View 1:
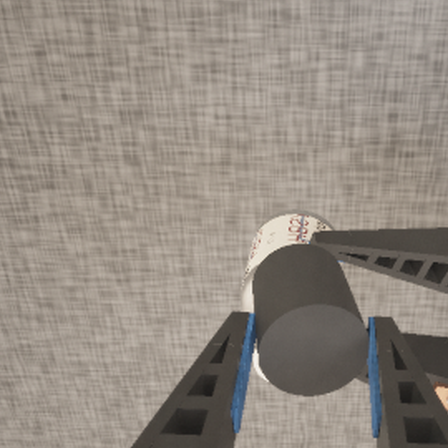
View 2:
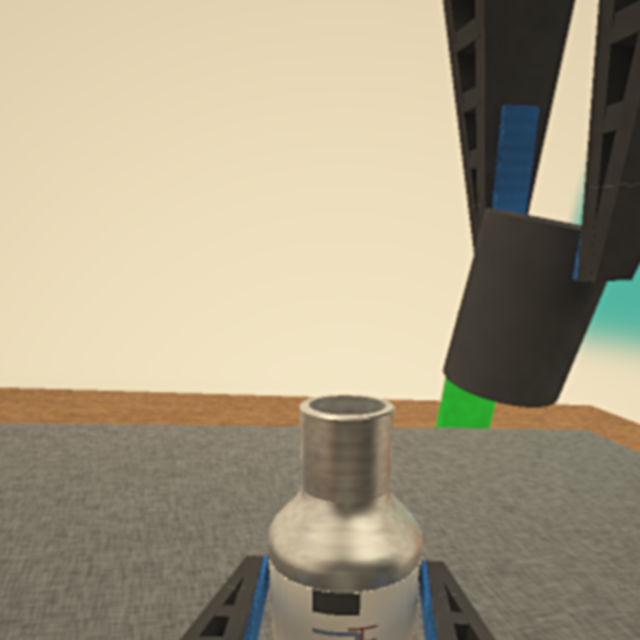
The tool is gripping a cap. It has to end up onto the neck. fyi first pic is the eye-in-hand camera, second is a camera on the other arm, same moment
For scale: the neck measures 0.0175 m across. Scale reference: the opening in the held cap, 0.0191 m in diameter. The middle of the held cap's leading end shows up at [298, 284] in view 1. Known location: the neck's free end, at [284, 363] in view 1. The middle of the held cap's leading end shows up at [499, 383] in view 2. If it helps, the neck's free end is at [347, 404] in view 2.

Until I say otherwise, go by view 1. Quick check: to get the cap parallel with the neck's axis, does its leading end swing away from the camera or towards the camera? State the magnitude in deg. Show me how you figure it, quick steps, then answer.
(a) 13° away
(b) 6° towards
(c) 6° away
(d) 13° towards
Leading end at [298, 284]
20 mm back along its center line: [310, 332]
If it were straight, that would be at [293, 339]
The difference has a component of 8.0 px towards the camera
At about 3.66 px/mm, that's 8.0 / 3.66 = 2.2 mm
Its back end leans asin(2.2 / 20) = 6° that way, so its leading end points away from the camera
Answer: b

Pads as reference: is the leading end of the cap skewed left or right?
Left

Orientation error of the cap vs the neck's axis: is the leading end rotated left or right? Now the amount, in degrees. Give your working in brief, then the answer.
Leading end at [298, 284]
20 mm back along its center line: [310, 332]
If it were straight, that would be at [293, 339]
The difference has a component of 15.8 px right
At about 4.8 px/mm, that's 15.8 / 4.8 = 3.3 mm
Its back end leans asin(3.3 / 20) = 9° that way, so its leading end points left
Answer: 9° left

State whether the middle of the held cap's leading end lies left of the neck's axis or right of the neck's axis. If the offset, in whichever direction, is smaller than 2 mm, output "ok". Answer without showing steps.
ok

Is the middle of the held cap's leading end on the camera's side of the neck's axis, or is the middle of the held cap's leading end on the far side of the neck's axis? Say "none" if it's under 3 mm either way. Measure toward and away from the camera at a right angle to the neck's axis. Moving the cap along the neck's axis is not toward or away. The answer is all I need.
Camera's side
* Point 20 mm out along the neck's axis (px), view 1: [277, 420]
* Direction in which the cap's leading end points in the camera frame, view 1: [-0.15, -0.48, 0.86]
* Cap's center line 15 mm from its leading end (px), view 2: [527, 300]
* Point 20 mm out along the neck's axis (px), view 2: [349, 285]
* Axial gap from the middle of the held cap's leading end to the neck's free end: 3.2 mm
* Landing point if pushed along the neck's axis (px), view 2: [496, 400]
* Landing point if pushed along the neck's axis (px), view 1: [299, 277]
